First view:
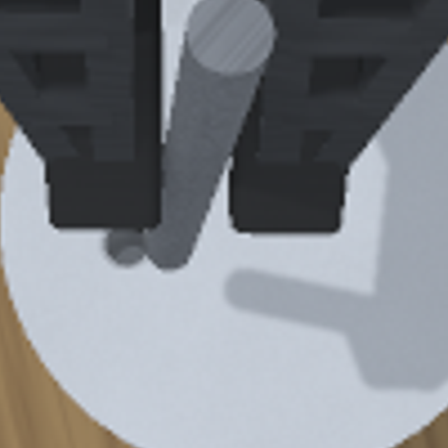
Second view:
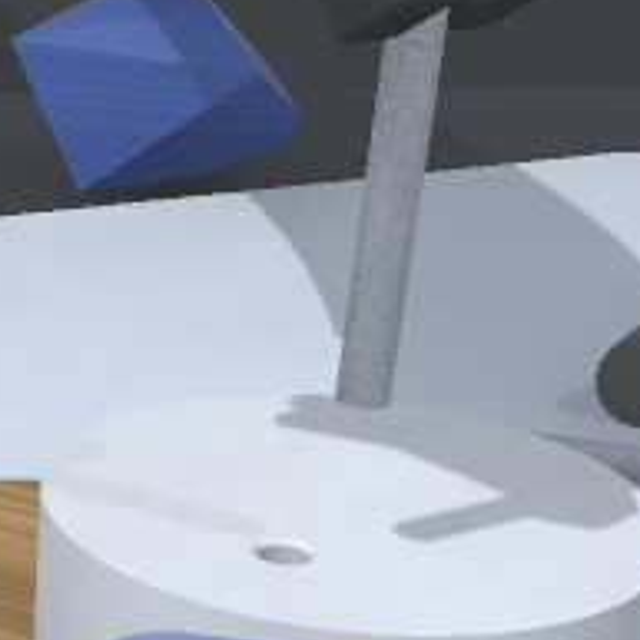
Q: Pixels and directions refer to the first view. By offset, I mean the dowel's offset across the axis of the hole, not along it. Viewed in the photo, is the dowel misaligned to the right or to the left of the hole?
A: Right
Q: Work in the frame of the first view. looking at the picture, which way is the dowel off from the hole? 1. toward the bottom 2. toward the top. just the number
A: 1
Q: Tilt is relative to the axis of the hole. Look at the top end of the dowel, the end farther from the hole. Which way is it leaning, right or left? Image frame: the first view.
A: Right
